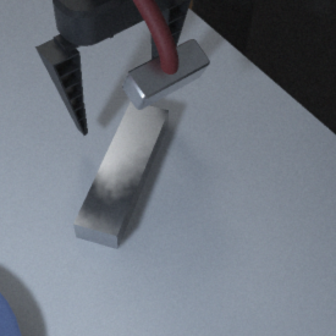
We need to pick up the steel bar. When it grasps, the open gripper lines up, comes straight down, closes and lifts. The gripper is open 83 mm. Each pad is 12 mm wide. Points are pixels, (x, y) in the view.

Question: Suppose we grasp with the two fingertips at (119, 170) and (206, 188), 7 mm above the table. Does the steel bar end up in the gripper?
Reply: No.
